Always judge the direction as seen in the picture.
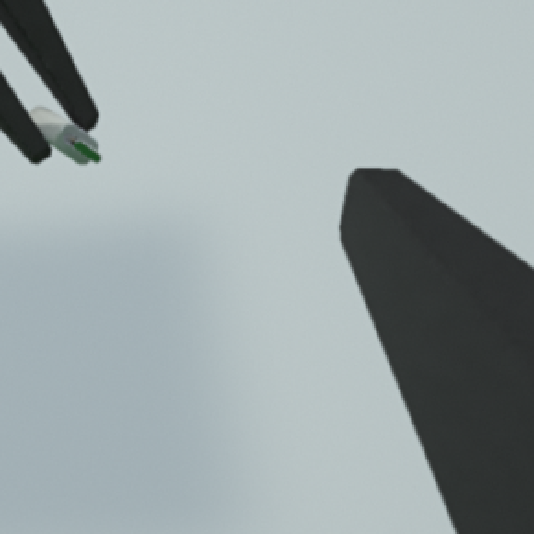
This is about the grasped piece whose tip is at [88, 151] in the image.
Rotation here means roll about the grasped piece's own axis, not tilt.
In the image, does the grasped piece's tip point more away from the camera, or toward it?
Toward
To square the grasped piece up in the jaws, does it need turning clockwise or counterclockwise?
Clockwise
